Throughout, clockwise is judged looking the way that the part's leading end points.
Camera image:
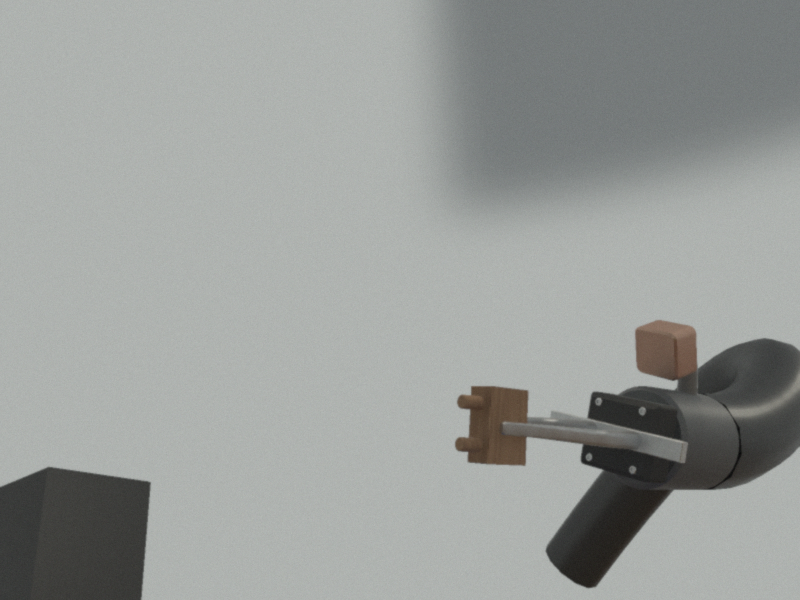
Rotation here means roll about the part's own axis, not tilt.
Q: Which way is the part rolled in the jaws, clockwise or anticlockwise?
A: clockwise
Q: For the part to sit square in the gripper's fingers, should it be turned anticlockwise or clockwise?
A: anticlockwise
